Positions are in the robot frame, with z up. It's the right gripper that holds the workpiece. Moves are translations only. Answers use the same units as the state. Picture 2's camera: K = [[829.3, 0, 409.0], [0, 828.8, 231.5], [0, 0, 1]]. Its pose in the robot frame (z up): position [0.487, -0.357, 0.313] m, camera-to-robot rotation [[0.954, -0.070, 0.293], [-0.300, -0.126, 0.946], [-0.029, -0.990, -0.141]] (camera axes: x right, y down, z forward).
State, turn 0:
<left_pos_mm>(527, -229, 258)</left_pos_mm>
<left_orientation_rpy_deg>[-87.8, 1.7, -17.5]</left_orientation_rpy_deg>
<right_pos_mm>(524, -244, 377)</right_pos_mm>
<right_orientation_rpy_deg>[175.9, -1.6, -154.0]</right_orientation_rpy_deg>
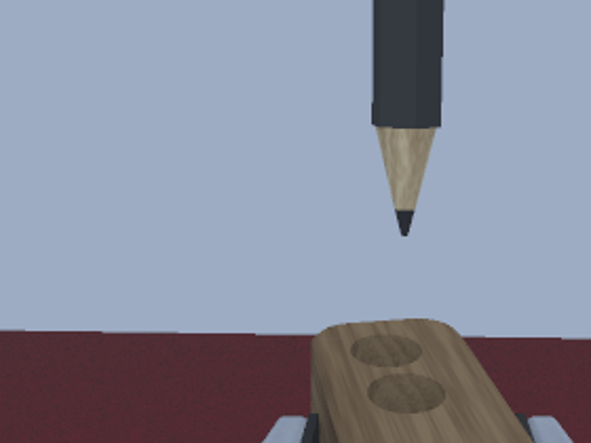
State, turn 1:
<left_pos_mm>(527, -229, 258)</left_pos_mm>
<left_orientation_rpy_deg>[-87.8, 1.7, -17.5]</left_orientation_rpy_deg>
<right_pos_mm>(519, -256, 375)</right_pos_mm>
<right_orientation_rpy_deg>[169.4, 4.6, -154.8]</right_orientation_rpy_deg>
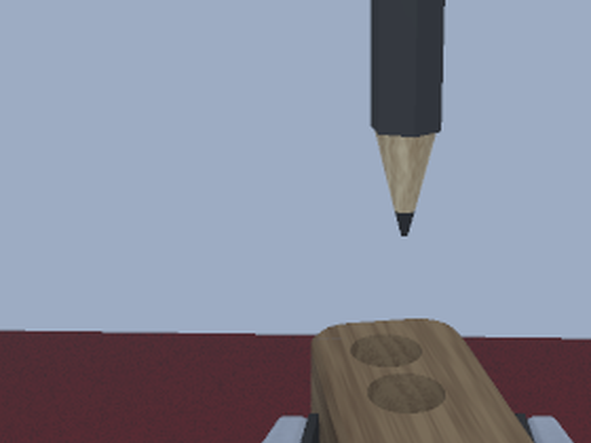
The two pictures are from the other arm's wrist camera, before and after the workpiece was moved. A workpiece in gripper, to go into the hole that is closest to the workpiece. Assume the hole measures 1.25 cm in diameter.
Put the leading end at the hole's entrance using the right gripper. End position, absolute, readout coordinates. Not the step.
(520, -252, 349)
